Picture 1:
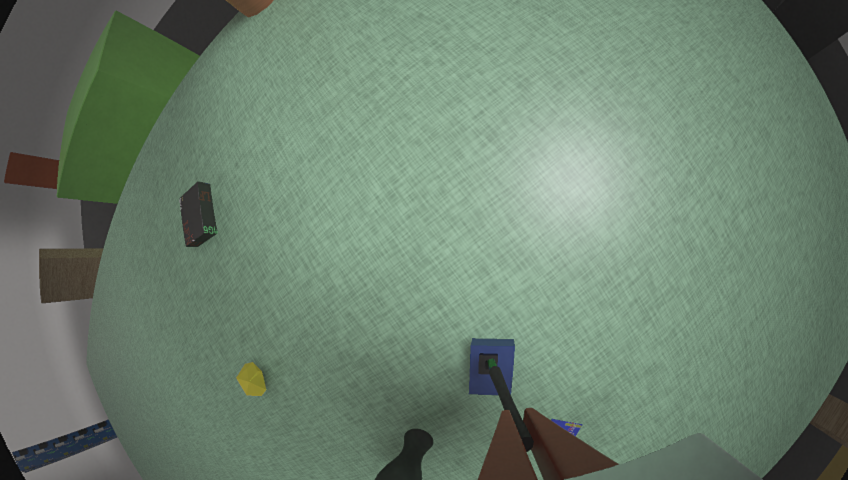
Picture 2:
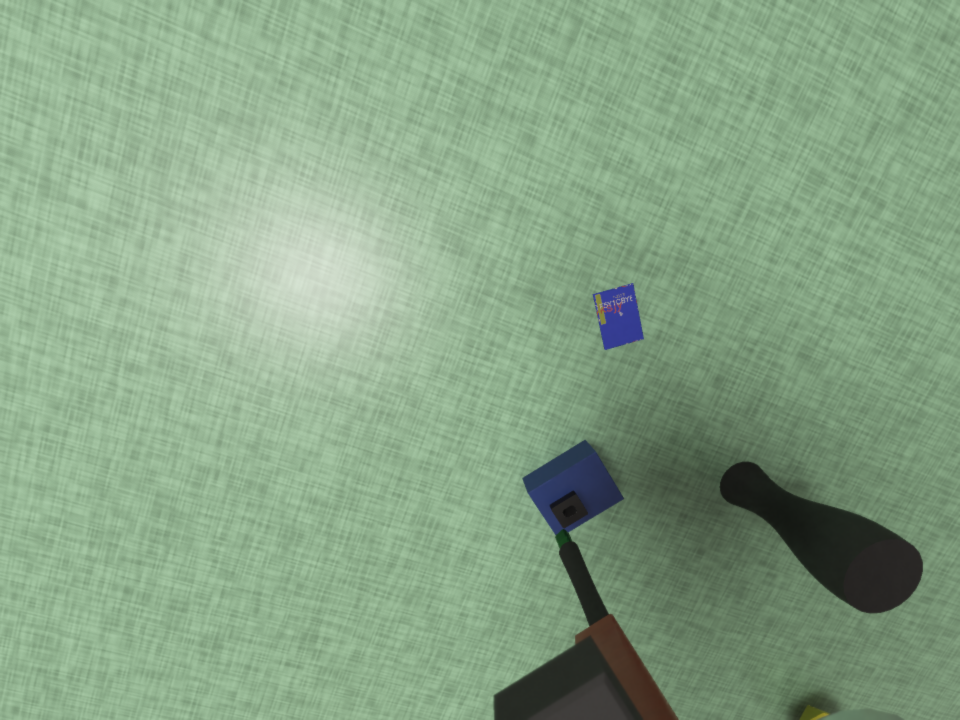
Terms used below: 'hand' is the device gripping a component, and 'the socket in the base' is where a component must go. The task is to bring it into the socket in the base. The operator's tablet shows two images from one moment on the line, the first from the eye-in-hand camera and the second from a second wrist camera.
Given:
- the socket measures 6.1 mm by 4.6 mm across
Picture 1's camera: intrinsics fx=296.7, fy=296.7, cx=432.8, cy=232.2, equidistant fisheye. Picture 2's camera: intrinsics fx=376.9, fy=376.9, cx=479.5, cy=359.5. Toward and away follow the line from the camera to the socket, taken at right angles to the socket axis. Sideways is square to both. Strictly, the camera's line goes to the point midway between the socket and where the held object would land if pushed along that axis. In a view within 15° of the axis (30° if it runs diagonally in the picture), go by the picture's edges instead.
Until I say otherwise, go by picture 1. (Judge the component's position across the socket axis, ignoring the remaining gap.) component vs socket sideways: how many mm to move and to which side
1.8 mm, left
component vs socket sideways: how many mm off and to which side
1.8 mm, right
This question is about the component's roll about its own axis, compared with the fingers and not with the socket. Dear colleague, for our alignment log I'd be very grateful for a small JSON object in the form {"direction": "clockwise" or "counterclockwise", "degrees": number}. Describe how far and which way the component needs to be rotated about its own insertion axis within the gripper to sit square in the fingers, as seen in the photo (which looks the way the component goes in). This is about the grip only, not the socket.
{"direction": "clockwise", "degrees": 11}
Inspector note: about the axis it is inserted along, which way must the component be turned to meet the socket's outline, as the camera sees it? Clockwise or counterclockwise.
clockwise
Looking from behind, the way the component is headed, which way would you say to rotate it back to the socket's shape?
Clockwise.
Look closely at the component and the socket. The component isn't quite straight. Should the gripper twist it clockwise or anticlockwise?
clockwise
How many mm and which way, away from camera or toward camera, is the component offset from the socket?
7.4 mm toward the camera.
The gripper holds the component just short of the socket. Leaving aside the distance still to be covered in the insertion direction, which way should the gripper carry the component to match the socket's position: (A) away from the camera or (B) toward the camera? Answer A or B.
A
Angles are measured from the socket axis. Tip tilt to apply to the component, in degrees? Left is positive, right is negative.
-11°
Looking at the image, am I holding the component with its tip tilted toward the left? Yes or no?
Yes
